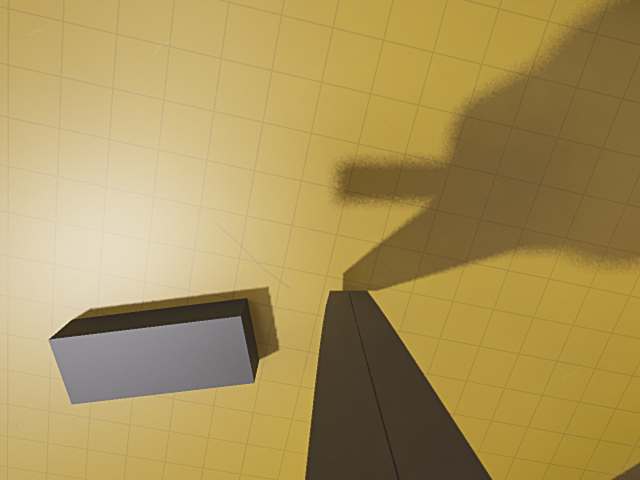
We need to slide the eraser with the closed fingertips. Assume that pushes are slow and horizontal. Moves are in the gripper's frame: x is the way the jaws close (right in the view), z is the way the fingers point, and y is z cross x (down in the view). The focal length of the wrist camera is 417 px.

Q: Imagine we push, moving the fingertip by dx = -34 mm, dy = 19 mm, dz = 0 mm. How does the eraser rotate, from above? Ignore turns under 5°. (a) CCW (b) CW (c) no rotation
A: b
